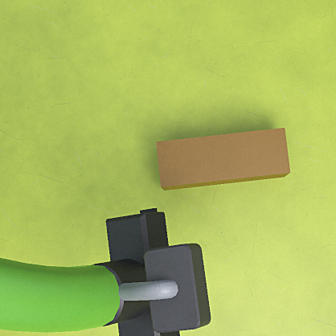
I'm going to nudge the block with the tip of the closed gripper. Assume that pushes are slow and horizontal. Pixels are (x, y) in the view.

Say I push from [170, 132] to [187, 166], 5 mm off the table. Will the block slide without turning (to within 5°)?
No

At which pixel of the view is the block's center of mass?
[222, 160]

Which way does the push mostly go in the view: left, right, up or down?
down
